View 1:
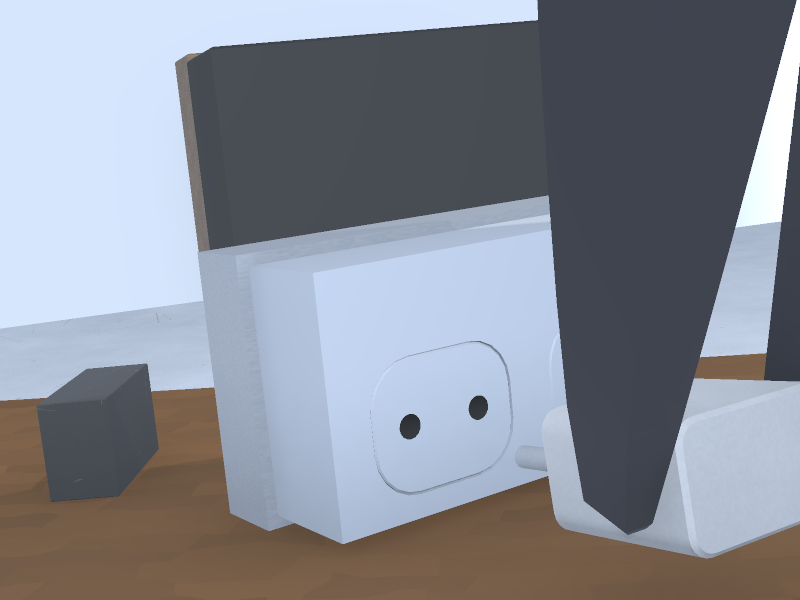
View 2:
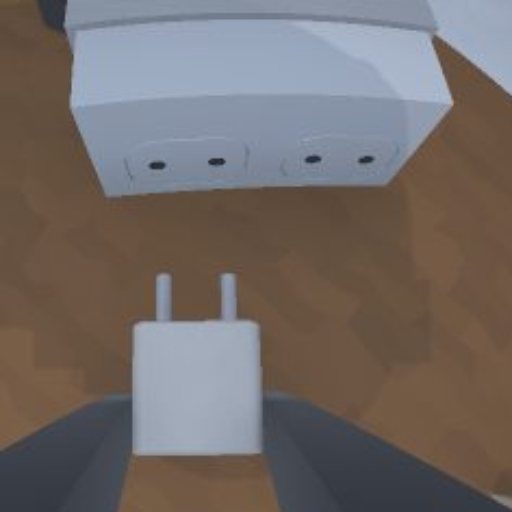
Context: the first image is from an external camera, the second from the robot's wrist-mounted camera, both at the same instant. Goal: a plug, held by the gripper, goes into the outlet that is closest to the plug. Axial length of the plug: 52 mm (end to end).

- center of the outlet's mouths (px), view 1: [444, 416]
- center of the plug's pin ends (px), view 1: [560, 445]
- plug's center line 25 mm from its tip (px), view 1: [647, 454]
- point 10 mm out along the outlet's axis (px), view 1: [472, 423]
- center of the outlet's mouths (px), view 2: [187, 163]
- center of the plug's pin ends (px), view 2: [195, 275]
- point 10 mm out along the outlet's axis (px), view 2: [189, 191]
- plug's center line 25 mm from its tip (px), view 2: [196, 357]
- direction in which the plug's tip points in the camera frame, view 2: [-0.02, -0.97, 0.26]
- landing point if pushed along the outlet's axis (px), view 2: [188, 163]
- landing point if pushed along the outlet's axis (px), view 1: [446, 416]
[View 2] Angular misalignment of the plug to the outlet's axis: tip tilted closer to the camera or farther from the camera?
farther
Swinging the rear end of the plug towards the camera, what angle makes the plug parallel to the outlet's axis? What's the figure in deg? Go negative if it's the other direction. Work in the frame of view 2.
-7
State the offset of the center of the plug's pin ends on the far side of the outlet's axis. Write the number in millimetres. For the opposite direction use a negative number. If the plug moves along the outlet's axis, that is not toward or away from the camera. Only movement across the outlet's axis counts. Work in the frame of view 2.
0.0
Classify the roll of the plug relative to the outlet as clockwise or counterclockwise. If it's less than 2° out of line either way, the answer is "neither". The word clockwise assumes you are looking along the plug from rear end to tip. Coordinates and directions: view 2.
neither
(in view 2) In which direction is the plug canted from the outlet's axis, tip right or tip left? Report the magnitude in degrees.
3° right
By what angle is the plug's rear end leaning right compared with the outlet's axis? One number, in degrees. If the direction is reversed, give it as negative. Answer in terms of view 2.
-3
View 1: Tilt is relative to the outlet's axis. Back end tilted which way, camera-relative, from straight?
Toward the camera.
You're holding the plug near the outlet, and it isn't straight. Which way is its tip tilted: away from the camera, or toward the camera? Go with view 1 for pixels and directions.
away
